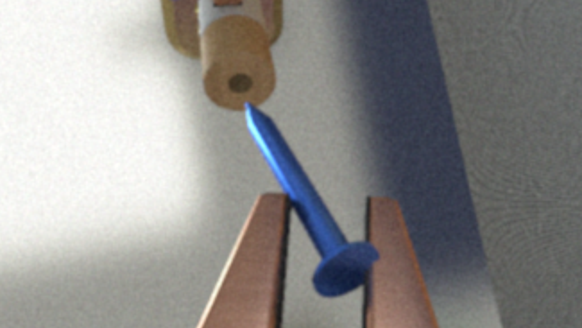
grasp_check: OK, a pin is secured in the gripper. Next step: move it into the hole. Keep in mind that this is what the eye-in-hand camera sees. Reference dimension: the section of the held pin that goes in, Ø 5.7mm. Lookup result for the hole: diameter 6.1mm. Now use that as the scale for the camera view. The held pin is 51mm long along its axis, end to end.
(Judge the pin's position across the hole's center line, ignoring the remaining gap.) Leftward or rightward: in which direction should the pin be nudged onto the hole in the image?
Leftward
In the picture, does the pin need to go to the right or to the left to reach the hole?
It needs to go to the left.
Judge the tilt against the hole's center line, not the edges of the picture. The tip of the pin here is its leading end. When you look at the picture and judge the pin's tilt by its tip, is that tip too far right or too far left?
The tip is too far left.
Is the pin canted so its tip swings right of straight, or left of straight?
Left
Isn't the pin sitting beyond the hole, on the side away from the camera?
No
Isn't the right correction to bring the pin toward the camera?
No
